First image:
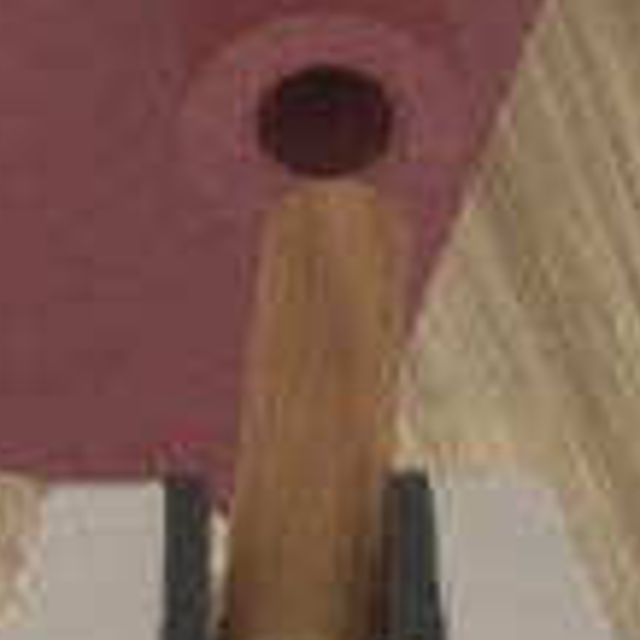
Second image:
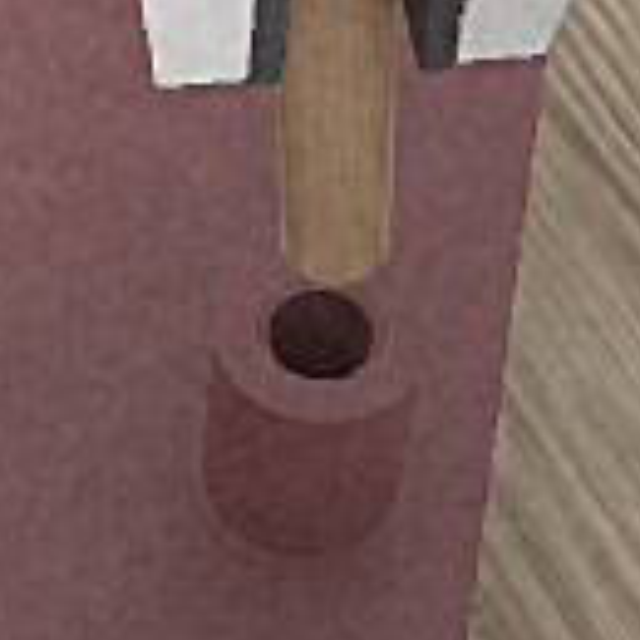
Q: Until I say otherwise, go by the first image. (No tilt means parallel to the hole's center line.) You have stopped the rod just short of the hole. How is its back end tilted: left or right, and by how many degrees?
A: Left, 5°
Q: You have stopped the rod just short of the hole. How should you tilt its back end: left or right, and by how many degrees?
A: Right, 5°
